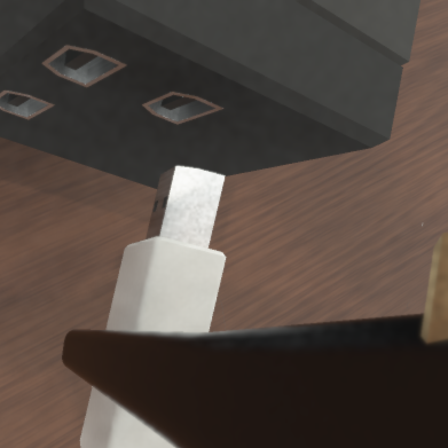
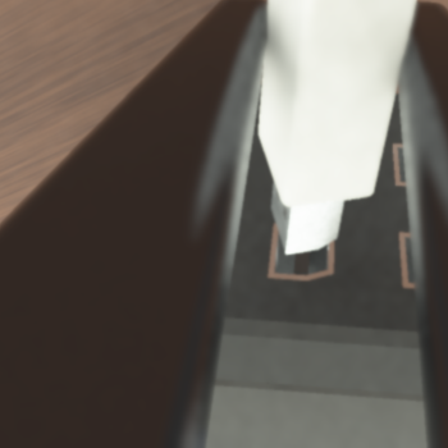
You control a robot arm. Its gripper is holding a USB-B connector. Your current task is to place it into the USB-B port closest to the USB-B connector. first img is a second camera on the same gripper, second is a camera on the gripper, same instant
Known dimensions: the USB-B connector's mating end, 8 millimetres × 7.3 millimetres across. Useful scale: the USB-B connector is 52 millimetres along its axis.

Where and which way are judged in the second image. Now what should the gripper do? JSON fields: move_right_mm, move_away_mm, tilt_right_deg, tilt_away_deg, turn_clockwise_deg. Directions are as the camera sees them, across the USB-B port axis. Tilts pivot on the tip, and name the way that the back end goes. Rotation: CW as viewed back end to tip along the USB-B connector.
{"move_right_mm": 0.0, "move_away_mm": 5.6, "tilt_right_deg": -3, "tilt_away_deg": -1, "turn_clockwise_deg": 19}
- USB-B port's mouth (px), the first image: (178, 107)
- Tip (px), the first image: (190, 174)
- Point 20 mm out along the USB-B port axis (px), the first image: (157, 225)
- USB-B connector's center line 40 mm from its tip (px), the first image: (132, 421)
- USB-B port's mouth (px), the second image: (302, 251)
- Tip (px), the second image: (304, 227)
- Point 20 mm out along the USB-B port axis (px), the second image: (308, 158)
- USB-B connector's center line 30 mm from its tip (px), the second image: (330, 43)
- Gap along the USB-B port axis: 12 mm
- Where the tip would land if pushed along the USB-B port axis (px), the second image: (300, 282)
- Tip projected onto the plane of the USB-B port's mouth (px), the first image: (204, 97)
